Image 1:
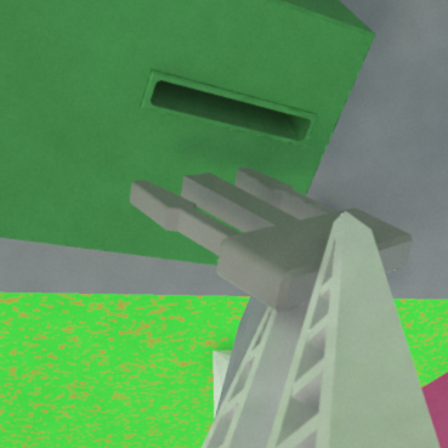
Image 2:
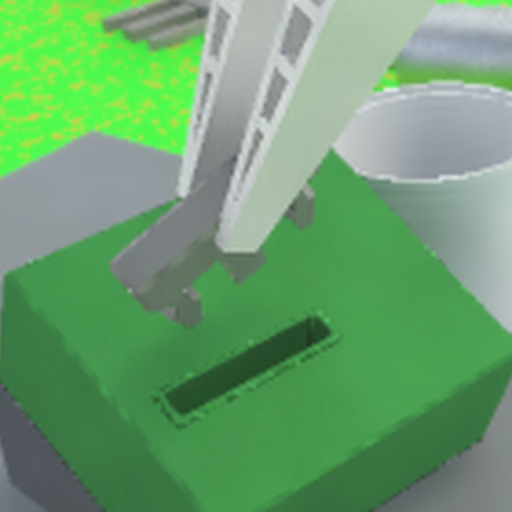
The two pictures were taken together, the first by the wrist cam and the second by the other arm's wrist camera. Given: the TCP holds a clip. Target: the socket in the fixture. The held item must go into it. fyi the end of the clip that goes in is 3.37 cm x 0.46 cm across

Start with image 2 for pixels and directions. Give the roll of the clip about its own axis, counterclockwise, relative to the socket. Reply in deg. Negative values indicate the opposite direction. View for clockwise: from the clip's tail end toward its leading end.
5
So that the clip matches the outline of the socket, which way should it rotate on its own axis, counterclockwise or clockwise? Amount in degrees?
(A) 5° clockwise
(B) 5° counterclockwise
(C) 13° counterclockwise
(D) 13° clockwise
A
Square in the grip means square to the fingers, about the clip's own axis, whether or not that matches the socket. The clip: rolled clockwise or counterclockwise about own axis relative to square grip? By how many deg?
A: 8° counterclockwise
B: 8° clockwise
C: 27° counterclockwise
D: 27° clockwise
A
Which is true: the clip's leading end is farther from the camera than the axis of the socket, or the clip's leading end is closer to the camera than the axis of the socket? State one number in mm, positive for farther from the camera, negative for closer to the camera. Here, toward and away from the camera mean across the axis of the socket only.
13.9
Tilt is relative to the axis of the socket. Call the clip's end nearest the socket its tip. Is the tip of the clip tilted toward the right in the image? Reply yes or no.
yes
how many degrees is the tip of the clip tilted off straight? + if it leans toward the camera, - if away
-28°
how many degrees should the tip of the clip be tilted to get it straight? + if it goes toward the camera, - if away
+28°
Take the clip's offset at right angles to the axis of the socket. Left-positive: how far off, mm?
5.5 mm
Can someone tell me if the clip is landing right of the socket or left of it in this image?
It's landing left of it.
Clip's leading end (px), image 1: (193, 183)
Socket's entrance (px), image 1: (235, 112)
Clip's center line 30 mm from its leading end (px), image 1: (301, 242)
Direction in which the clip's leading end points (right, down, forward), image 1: [-0.79, -0.39, 0.47]
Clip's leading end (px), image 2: (245, 265)
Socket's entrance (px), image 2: (251, 363)
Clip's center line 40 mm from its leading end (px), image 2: (215, 206)
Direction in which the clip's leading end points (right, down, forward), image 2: [-0.09, 0.24, 0.97]
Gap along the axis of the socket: 10.1 mm
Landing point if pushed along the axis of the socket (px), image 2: (236, 298)
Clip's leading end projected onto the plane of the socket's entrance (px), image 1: (184, 160)
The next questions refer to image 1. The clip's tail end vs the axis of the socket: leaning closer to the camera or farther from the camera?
Farther
